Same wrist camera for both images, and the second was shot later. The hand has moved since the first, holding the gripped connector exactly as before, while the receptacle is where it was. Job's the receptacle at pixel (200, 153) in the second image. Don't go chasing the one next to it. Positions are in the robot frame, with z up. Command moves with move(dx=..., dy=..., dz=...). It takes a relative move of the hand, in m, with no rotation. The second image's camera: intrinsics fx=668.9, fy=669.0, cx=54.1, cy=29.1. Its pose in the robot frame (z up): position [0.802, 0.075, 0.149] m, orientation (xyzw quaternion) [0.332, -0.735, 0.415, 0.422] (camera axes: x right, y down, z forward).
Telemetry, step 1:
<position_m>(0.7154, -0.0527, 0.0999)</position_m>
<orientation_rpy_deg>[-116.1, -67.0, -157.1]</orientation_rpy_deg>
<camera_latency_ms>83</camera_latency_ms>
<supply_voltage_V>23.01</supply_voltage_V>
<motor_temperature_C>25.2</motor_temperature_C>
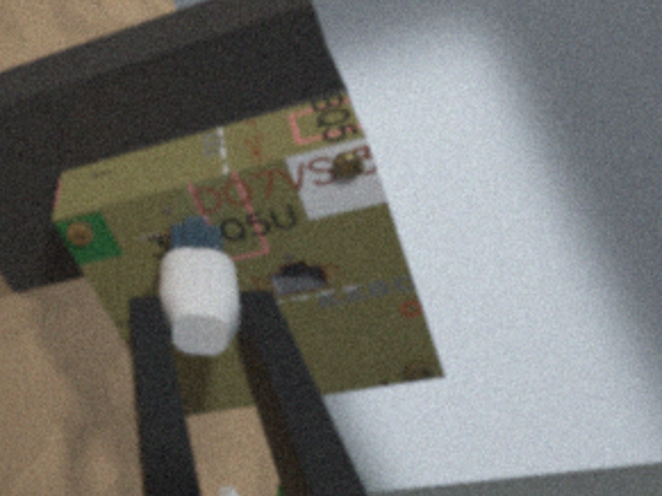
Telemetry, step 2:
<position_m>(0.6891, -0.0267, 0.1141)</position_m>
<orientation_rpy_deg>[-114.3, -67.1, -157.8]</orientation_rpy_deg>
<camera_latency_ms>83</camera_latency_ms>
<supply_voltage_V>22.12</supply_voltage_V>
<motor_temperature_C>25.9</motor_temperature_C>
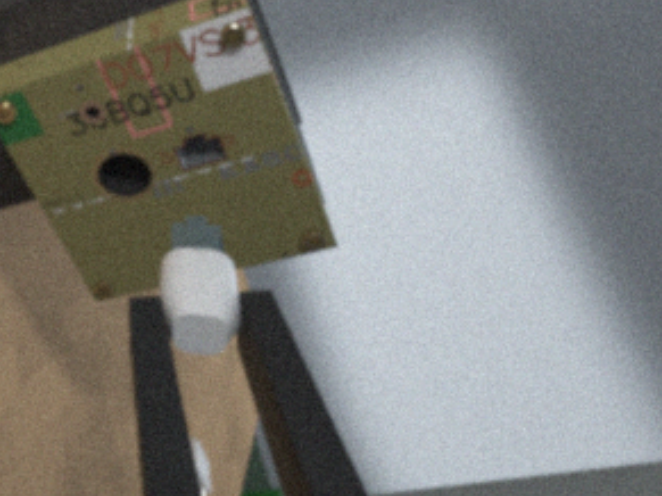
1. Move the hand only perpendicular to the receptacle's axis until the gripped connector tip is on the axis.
move(dx=0.0033, dy=0.0000, dz=0.0041)
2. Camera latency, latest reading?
83 ms
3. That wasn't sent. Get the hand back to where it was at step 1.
move(dx=0.0263, dy=-0.0260, dz=-0.0142)
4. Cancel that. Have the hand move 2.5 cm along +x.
move(dx=0.0250, dy=0.0000, dz=0.0000)
